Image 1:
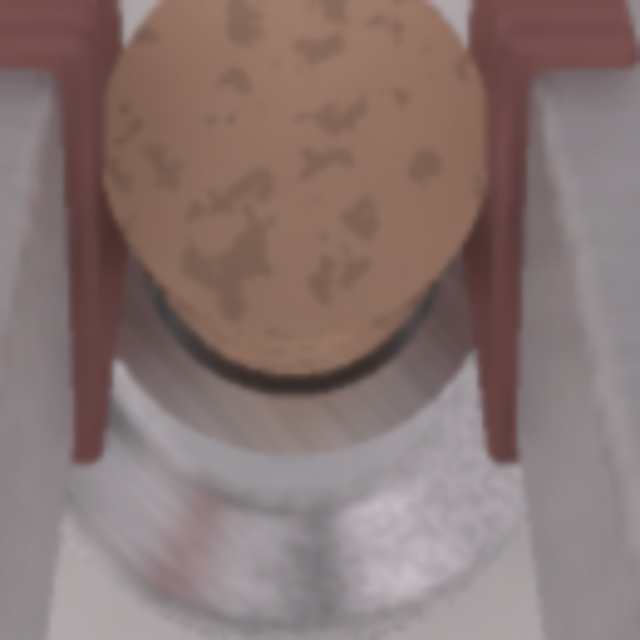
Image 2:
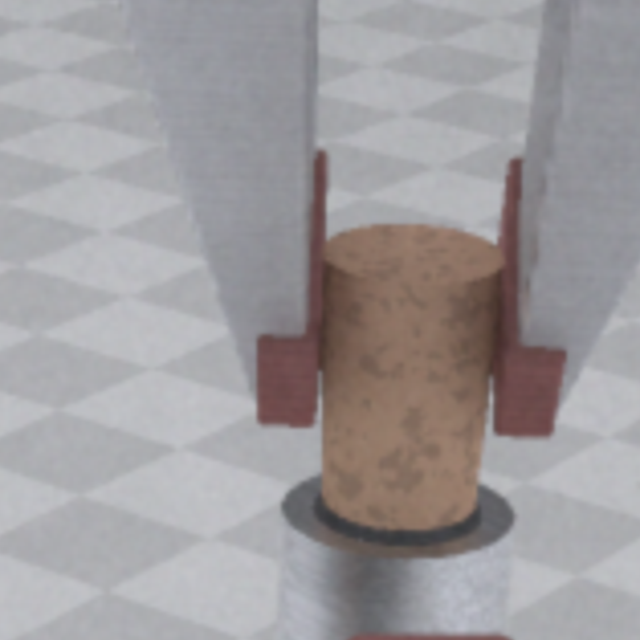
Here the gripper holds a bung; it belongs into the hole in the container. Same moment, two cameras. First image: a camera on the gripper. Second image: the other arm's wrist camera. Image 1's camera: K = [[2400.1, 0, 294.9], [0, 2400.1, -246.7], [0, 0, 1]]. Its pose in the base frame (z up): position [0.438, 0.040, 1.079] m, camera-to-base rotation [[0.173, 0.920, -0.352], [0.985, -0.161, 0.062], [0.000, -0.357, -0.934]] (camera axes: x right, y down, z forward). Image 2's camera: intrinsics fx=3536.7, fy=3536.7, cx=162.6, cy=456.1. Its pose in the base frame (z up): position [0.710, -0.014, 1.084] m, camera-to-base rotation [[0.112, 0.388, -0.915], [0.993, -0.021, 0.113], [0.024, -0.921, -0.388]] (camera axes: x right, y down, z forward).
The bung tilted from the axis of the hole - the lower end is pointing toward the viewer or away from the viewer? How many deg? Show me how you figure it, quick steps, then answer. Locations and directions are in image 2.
Lower end at (398, 499)
20 mm back along its center line: (411, 293)
If it were straight, that would be at (410, 293)
The difference has a component of 0.0 px away from the viewer
At about 3.84 px/mm, that's 0.0 / 3.84 = 0.0 mm
Its upper end leans asin(0.0 / 20) = 0° that way
Final answer: 0°

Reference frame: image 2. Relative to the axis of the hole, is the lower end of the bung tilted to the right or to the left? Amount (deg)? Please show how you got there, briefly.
Lower end at (398, 499)
20 mm back along its center line: (411, 293)
If it were straight, that would be at (410, 293)
The difference has a component of 0.8 px to the right
At about 11.22 px/mm, that's 0.8 / 11.22 = 0.1 mm
Its upper end leans asin(0.1 / 20) = 0° that way
Final answer: 0°
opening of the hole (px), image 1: (293, 239)
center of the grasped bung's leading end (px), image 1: (293, 233)
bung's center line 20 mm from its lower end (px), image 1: (295, 154)
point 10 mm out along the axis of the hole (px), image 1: (293, 204)
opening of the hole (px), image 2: (398, 511)
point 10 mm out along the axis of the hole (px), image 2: (403, 410)
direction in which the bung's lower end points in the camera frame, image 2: [-0.03, 0.92, 0.39]
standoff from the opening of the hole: 1.2 mm
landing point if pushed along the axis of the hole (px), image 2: (398, 510)
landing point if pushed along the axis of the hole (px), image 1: (293, 237)
